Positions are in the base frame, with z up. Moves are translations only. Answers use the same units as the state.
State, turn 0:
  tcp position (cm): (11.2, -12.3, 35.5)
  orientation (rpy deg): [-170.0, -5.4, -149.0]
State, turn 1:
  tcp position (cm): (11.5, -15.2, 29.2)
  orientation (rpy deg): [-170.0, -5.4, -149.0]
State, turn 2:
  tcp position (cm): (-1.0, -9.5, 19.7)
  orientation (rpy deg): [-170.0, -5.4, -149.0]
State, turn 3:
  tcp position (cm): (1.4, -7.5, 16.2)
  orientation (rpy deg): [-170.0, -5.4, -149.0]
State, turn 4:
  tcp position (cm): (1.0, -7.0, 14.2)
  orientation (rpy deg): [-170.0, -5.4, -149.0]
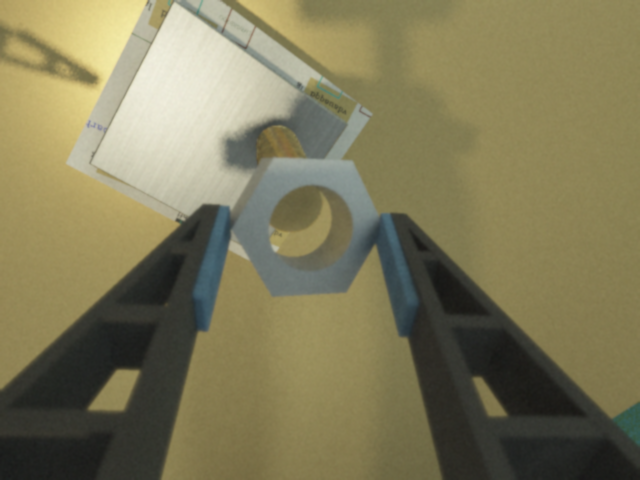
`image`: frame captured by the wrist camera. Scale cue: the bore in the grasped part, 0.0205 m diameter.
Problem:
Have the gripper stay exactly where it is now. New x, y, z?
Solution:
(1.0, -7.0, 14.2)
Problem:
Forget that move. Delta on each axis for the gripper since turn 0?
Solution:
(-10.2, 5.3, -21.3)
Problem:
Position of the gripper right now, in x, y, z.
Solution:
(1.0, -7.0, 14.2)
